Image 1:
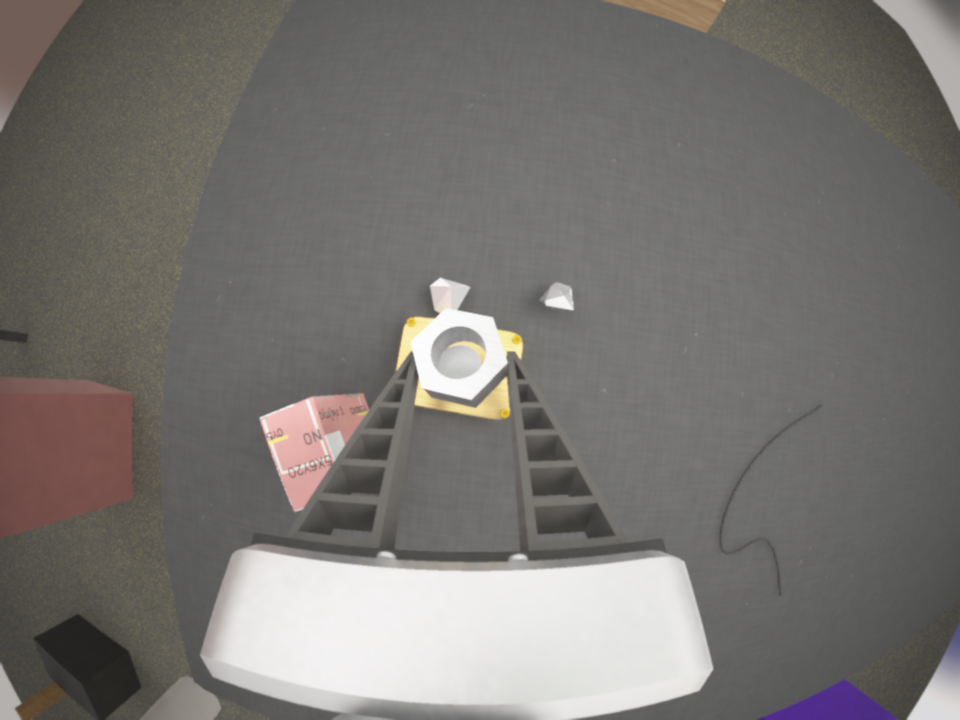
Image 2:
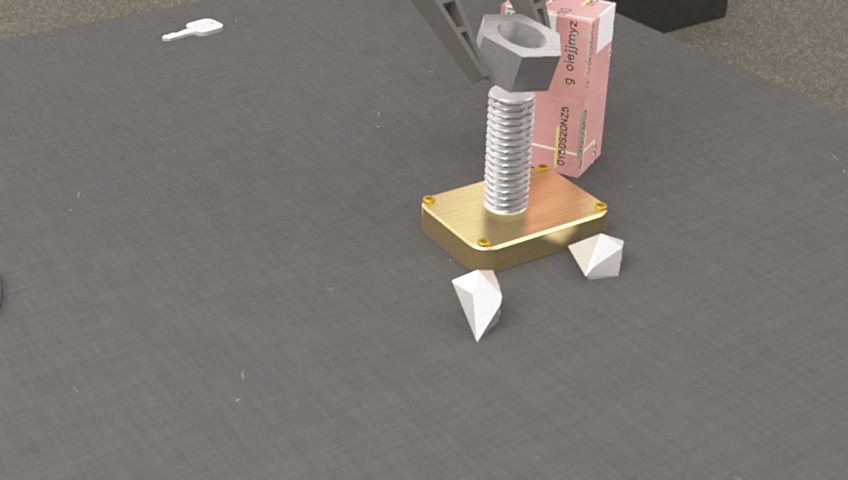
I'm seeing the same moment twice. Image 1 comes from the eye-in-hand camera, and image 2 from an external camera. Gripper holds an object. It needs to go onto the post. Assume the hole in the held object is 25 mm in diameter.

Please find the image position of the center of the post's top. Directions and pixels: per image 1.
(459, 366)
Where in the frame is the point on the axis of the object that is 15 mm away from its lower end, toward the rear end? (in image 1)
(459, 355)
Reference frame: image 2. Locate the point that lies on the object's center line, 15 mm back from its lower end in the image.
(518, 44)
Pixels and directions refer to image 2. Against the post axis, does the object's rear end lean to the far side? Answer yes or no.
no
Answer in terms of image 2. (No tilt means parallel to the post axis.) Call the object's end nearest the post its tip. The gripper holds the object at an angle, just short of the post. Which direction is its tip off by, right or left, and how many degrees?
Left, 13.9 degrees
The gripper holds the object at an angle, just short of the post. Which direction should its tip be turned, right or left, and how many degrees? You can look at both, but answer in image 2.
Right, 13.9 degrees
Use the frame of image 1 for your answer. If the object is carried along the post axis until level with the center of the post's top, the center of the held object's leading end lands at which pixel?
(464, 366)
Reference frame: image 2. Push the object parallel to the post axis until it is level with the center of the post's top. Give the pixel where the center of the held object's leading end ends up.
(508, 93)
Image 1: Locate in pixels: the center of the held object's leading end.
(463, 365)
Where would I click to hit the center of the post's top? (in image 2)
(512, 91)
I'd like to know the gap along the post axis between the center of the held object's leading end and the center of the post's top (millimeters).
12.0
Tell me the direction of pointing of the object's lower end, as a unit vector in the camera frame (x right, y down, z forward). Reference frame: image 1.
[0.09, 0.30, 0.95]
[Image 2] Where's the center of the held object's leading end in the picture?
(509, 70)
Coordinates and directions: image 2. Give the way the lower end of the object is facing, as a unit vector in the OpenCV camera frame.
[-0.25, 0.77, 0.59]
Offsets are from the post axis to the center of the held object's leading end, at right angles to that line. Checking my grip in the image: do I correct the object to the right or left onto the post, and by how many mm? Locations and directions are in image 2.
Right, 1.8 mm
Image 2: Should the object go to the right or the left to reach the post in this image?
The right
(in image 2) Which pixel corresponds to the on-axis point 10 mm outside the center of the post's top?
(513, 73)
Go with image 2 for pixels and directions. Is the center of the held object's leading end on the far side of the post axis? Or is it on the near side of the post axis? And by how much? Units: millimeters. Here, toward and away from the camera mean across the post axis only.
2.0 mm to the near side
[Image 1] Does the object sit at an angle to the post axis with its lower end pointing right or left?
right
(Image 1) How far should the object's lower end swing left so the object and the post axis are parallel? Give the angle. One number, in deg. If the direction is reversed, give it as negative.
5.4
